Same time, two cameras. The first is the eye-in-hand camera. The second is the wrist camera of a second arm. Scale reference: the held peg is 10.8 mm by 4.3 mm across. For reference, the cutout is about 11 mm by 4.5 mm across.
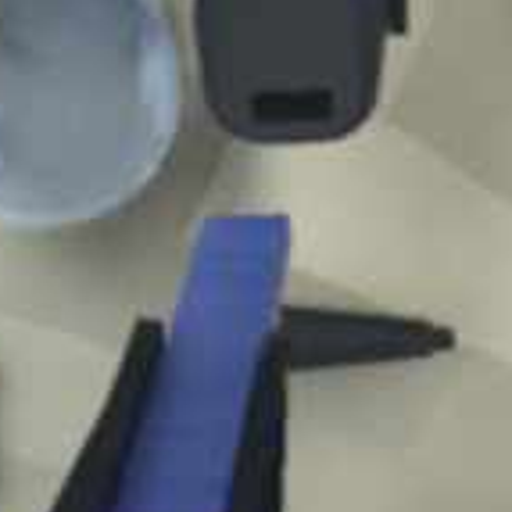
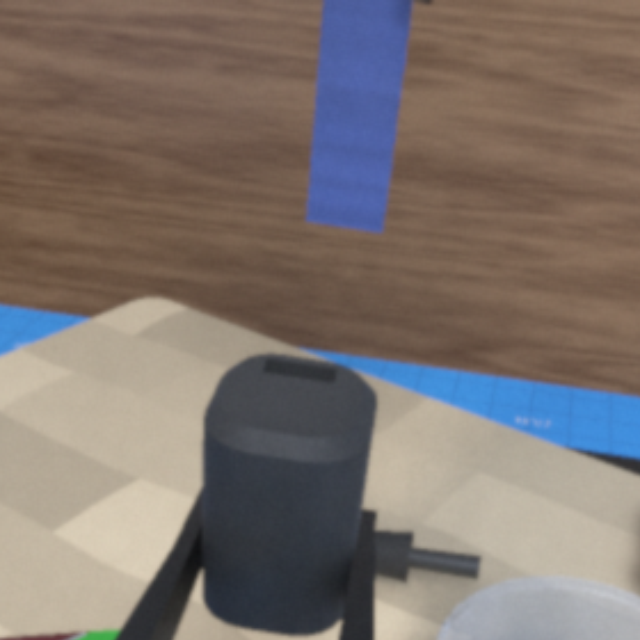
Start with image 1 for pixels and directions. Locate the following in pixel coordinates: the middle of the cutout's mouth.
x=291, y=106
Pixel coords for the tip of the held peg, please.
x=248, y=229
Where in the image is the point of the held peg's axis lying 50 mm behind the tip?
x=184, y=477
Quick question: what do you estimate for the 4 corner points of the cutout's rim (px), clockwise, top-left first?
x=249, y=92, x=331, y=89, x=333, y=120, x=253, y=124
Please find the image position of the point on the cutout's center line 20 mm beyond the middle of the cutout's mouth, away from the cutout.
x=274, y=175
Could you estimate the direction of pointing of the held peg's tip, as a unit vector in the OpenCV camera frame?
[0.10, -0.61, 0.79]
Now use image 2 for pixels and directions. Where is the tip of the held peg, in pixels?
x=345, y=221
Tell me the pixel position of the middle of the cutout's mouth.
x=300, y=370
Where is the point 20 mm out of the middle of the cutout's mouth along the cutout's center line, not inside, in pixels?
x=310, y=241
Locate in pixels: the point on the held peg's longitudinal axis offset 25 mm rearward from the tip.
x=366, y=25
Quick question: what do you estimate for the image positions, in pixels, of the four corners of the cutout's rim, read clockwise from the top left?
x=267, y=358, x=338, y=369, x=334, y=383, x=261, y=371
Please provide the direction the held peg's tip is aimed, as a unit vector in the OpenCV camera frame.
[-0.12, 0.77, 0.63]
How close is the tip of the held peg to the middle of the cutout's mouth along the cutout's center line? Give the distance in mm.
21 mm
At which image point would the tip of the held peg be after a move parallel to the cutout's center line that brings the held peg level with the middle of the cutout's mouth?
x=332, y=353
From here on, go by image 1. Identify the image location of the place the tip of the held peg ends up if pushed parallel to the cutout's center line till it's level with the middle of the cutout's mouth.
x=267, y=155
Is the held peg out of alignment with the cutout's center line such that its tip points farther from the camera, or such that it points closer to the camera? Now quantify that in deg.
0°
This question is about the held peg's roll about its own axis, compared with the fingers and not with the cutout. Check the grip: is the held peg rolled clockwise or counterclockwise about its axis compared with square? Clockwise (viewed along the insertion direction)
counterclockwise
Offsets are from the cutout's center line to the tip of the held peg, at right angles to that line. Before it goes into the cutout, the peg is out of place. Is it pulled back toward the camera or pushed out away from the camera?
Pushed out
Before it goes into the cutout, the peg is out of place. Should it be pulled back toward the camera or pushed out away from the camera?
Pulled back
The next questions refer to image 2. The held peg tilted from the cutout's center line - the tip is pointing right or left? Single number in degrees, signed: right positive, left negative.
0
